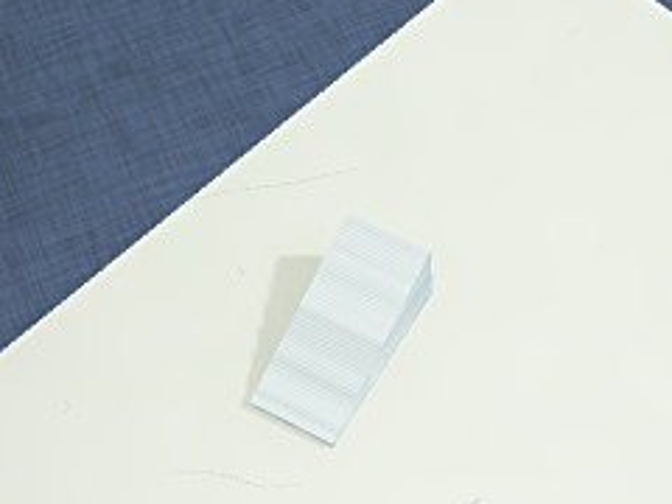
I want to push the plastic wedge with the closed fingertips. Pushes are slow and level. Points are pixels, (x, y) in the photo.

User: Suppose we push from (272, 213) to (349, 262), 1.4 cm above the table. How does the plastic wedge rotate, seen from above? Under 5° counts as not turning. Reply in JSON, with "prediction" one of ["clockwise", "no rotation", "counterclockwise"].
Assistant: {"prediction": "clockwise"}
